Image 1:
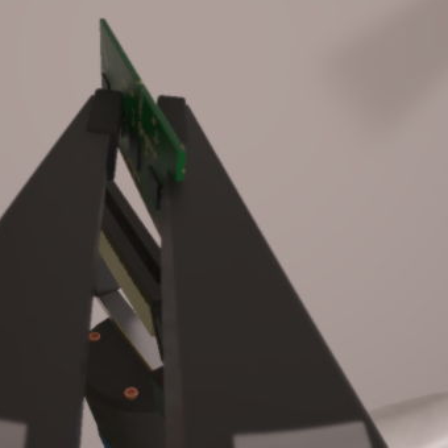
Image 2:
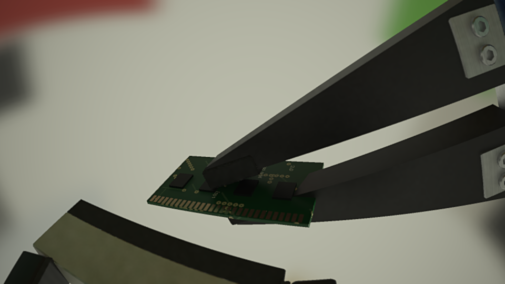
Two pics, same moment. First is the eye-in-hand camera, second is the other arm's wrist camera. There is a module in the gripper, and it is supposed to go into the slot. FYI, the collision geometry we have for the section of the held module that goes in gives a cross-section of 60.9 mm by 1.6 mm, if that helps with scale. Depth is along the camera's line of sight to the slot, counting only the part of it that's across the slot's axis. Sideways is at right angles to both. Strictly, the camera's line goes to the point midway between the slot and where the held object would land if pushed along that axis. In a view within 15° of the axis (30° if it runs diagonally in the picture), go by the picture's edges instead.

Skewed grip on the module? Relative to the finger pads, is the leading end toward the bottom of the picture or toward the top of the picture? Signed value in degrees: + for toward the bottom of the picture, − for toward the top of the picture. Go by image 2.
+5.0
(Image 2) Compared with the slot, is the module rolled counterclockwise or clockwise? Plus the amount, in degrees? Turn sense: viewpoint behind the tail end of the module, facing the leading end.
8.6 degrees clockwise
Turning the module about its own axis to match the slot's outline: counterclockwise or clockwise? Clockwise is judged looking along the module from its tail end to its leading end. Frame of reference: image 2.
Counterclockwise
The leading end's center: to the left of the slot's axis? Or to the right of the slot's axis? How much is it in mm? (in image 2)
8 mm right
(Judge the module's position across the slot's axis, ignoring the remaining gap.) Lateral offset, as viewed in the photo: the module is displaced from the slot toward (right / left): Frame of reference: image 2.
Right
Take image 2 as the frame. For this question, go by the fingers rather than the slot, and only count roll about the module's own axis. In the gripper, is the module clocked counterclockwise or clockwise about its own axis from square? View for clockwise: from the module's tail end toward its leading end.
Counterclockwise
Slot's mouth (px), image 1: [114, 208]
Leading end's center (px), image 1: [133, 175]
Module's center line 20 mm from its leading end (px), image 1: [133, 119]
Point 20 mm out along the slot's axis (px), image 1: [112, 162]
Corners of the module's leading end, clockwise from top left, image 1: [103, 115], [108, 114], [175, 254], [169, 256]
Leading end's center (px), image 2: [216, 214]
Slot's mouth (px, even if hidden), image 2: [164, 244]
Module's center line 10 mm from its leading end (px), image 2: [228, 196]
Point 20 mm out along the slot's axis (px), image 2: [196, 201]
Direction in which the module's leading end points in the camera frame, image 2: [-0.32, 0.47, -0.82]
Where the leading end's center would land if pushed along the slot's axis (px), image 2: [188, 259]
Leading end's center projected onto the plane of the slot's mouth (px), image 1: [134, 220]
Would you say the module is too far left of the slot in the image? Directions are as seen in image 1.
No
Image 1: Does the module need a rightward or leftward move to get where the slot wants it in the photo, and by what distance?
Leftward, 6 mm
